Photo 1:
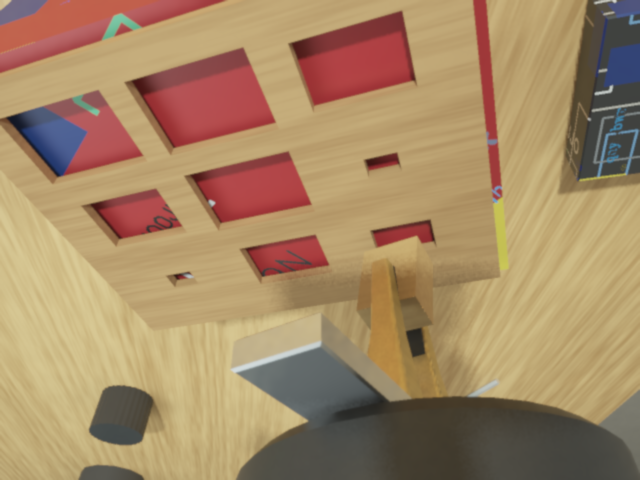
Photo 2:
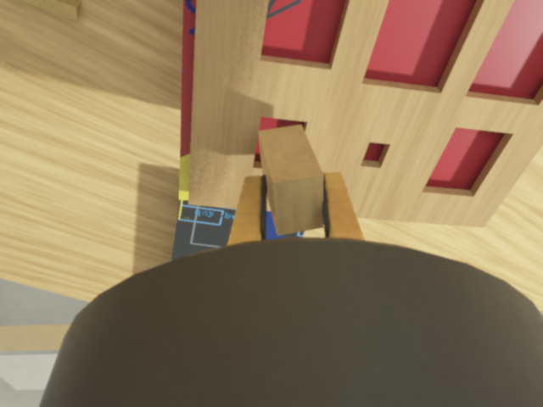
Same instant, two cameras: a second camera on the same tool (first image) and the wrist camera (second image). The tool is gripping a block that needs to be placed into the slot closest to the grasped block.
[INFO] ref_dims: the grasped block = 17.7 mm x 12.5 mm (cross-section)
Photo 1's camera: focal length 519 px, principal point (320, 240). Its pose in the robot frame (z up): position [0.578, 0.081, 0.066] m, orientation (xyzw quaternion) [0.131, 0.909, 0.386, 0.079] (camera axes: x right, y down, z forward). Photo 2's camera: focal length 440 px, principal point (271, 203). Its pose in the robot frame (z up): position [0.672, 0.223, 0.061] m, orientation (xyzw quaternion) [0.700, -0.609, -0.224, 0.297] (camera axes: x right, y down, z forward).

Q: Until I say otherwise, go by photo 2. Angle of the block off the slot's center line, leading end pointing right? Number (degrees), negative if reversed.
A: -7
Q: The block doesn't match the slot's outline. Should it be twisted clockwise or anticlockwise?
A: clockwise
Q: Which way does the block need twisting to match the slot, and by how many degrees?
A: Clockwise, 13°
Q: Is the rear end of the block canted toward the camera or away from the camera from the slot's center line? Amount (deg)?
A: Toward, 3°
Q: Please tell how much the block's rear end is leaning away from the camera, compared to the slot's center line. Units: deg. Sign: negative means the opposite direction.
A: -3
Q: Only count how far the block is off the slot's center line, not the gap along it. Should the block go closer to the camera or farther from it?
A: Farther
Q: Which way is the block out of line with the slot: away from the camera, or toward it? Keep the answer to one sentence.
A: It is out of line toward the camera.
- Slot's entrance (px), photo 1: (403, 239)
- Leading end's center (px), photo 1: (398, 257)
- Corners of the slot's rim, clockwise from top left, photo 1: (369, 230), (430, 219), (437, 248), (379, 258)
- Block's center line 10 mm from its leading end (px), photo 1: (396, 280)
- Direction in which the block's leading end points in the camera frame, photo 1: [0.15, -0.66, 0.73]
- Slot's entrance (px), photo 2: (279, 145)
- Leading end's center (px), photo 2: (281, 153)
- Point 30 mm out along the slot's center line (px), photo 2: (286, 214)
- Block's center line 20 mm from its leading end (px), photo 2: (295, 195)
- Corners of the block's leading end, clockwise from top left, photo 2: (257, 131), (301, 124), (303, 174), (263, 181)
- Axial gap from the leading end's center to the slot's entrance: 7.2 mm
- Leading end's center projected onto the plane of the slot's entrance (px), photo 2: (280, 139)
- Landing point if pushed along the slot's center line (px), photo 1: (397, 241)
